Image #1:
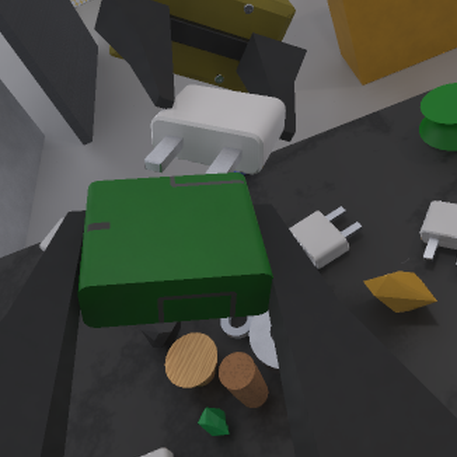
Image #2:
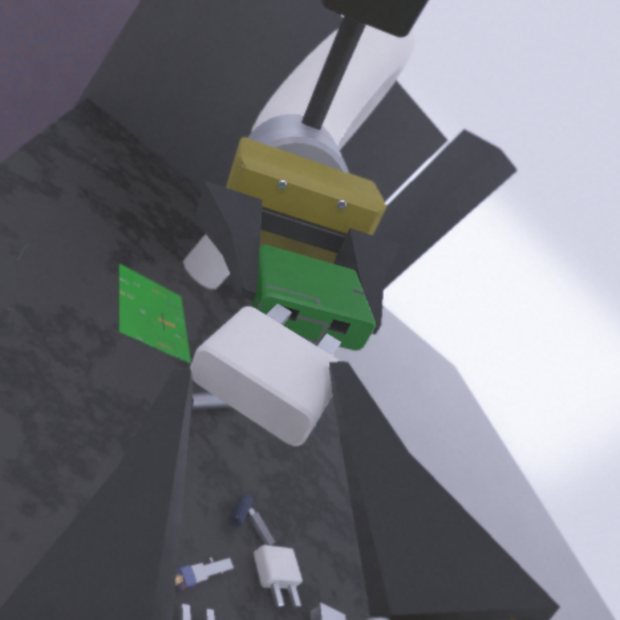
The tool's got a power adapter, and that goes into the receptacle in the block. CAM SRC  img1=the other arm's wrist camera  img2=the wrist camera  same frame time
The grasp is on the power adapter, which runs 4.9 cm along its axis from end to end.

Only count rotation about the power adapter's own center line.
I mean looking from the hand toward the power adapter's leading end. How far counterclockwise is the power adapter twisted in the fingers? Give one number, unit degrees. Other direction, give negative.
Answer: -23

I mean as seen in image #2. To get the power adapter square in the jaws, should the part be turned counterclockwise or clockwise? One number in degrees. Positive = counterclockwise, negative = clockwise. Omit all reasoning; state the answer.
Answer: 23

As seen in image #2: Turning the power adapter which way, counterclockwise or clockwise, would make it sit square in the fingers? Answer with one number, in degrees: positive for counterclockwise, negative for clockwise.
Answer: 23

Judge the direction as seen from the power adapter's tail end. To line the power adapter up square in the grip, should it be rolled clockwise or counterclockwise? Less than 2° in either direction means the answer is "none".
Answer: Counterclockwise
